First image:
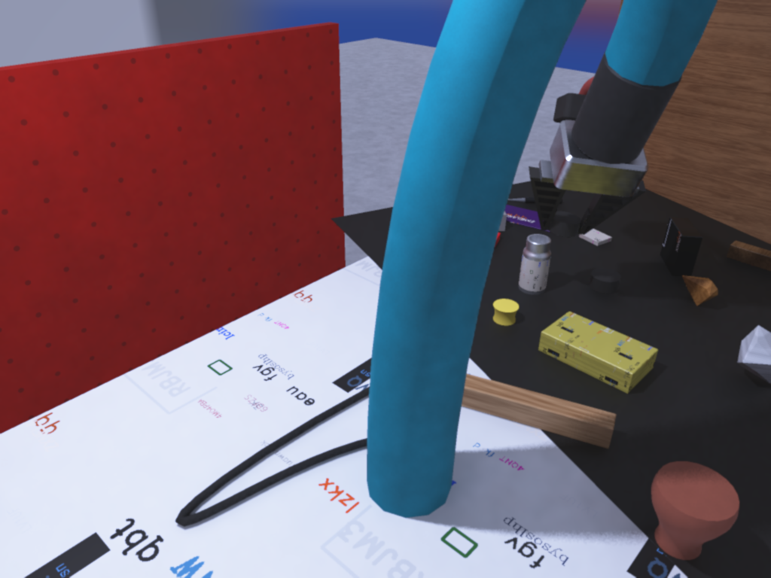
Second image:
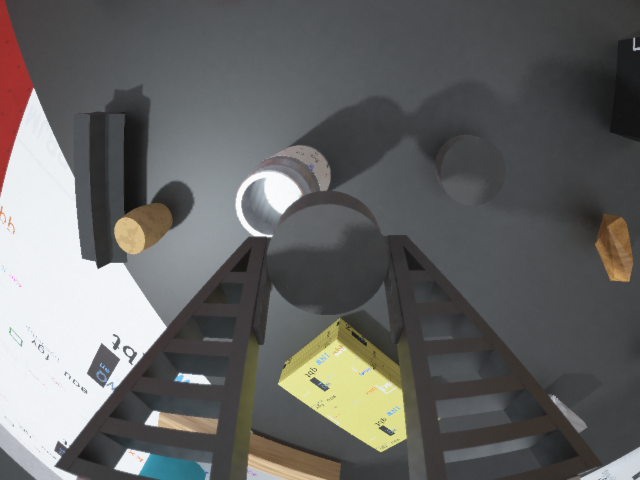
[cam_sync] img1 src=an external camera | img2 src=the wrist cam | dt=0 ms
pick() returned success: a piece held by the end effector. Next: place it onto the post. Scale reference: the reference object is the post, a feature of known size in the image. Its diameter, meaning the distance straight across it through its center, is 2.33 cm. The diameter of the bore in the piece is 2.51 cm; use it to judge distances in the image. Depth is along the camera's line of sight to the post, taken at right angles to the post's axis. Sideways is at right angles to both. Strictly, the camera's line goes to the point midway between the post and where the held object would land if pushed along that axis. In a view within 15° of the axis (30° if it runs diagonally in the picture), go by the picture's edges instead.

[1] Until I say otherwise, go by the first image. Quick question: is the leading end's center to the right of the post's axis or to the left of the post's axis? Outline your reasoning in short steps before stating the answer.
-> Leading end at (562, 230), post at (539, 238)
Gap along the axis ≈ 12.6 mm
Pushed straight on, it lands at (560, 242)
Its miss has a component of 21.3 px to the right
Scale that way ≈ 1.04 px/mm
Offset = 21.3 / 1.04 = 20.5 mm
Answer: right
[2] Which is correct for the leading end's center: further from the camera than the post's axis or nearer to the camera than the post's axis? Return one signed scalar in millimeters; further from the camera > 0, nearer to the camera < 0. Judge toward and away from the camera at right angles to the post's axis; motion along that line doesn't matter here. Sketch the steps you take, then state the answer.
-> The first image: leading end at (562, 230), post at (539, 238)
The second image: leading end at (327, 242), post at (269, 207)
Let g be the gap along the axis, d the offset away from the first image's camera, and s the offset to the right in the first image
s ≈ 20.4 mm
In the first image it looks 10.8 mm out along the axis: 0.9 g + 0.43 d - 0.01 s = 10.8
In the second image it looks -3.9 mm out along the axis: 0.37 g - 0.8 d - 0.46 s = -3.9
Solving: g = 12.7 mm, d = -1.0 mm
Answer: -1.0
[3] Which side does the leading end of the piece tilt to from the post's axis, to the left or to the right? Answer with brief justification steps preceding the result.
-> Leading end at (562, 230)
10 mm back along its center line: (564, 221)
If it were straight, that would be at (563, 221)
The difference has a component of 1.2 px to the right
At about 1.07 px/mm, that's 1.2 / 1.07 = 1.1 mm
Its rear end leans asin(1.1 / 10) = 6° that way, so its leading end points to the left
Answer: left
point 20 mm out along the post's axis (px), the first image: (541, 220)
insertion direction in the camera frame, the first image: [-0.01, 0.86, 0.51]
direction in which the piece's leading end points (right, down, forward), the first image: [-0.12, 0.85, 0.52]
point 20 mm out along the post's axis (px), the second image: (250, 227)
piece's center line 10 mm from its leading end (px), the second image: (327, 257)
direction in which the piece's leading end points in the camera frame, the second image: [0.02, -0.36, 0.93]
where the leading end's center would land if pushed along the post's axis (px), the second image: (331, 227)
